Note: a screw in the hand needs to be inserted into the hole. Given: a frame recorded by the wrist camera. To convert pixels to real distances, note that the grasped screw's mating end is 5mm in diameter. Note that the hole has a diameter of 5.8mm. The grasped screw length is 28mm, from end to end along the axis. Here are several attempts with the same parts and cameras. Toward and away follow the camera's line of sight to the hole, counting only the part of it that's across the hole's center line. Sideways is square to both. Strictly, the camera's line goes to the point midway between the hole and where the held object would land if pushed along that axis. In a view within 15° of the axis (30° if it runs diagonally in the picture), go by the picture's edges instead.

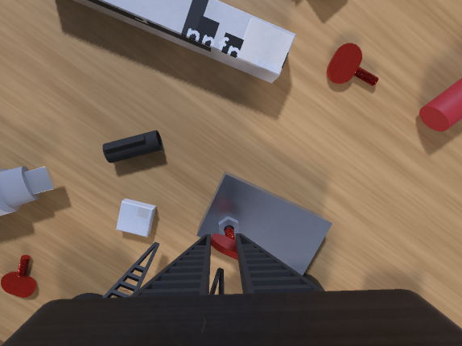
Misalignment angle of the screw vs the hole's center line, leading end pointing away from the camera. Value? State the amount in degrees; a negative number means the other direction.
0
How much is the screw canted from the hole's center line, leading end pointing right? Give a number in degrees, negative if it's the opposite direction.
0
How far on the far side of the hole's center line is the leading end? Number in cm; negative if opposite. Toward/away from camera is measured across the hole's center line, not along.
0.00
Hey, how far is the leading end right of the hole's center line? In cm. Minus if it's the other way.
0.00
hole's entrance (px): [229, 230]
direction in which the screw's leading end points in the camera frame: [0.00, -0.19, 0.98]
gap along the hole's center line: 0.27 cm

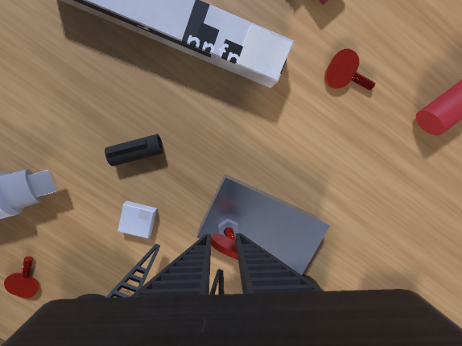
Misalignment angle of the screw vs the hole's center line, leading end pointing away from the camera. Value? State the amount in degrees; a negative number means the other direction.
0
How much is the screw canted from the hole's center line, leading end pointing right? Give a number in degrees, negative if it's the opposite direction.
0
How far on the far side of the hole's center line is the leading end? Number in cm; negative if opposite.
-0.21
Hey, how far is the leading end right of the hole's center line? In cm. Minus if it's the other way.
0.03
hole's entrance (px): [228, 232]
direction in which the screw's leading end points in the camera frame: [0.00, -0.19, 0.98]
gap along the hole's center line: 0.52 cm

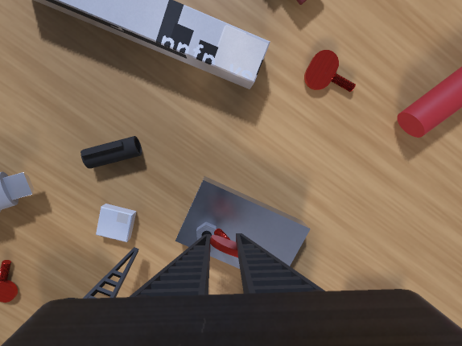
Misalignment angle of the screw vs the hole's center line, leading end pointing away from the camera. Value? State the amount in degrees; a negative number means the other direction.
1
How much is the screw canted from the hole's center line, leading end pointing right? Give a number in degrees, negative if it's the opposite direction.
-16
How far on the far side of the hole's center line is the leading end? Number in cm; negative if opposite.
-0.32
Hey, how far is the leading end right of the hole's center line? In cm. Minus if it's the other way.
0.62
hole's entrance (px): [206, 235]
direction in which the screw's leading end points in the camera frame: [-0.28, -0.17, 0.95]
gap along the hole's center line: 0.31 cm

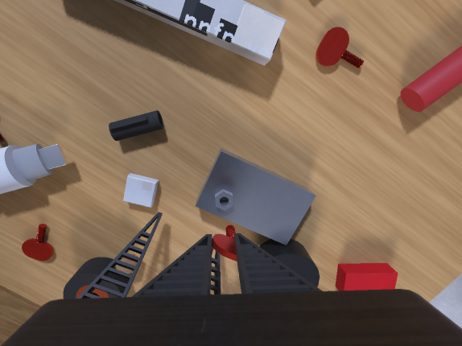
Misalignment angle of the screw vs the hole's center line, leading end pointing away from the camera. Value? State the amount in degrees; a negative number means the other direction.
-1
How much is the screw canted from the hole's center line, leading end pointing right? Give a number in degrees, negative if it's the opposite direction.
0
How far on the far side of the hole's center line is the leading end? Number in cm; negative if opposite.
0.72
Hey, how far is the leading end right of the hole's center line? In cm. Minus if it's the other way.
0.19
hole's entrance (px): [224, 201]
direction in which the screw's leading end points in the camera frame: [-0.01, -0.31, 0.95]
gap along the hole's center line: 2.46 cm

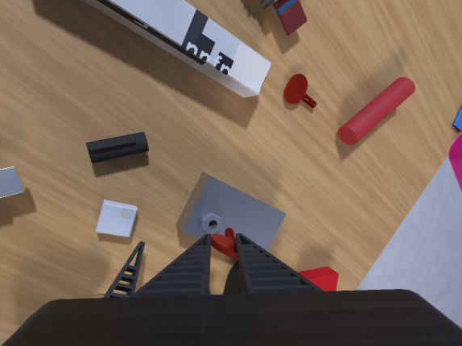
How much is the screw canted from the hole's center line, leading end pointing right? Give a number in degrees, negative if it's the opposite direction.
22
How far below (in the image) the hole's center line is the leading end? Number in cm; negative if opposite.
-0.45
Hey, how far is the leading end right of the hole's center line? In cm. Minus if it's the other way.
0.03
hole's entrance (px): [213, 224]
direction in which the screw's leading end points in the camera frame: [0.00, -0.19, 0.98]
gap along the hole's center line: 2.40 cm

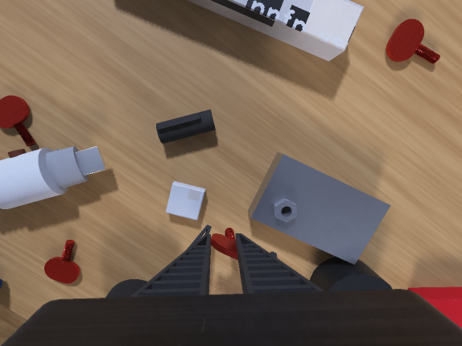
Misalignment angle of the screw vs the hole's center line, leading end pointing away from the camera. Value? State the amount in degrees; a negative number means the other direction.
0
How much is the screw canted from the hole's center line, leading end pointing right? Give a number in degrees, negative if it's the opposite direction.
0
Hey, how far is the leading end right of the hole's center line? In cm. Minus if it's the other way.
-3.25
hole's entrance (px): [286, 211]
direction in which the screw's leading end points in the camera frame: [0.00, -0.19, 0.98]
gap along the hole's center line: 0.09 cm

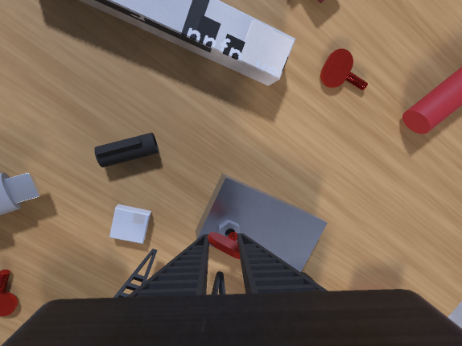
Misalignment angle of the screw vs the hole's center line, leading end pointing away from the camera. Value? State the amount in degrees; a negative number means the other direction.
15
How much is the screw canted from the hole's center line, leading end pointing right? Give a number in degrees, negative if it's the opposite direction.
11
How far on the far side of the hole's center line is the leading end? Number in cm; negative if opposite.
0.11
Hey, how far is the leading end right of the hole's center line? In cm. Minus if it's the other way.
0.10
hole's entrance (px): [230, 233]
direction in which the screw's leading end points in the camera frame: [0.17, -0.04, 0.98]
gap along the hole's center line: 0.23 cm

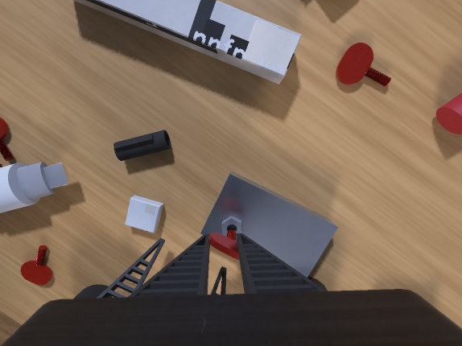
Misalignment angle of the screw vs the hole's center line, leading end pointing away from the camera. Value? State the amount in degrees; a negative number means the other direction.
4
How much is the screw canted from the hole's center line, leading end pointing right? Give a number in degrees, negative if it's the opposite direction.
1
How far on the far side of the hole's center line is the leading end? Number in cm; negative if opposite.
0.11
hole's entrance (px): [231, 229]
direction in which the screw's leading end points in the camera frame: [0.09, -0.11, 0.99]
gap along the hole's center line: 0.45 cm
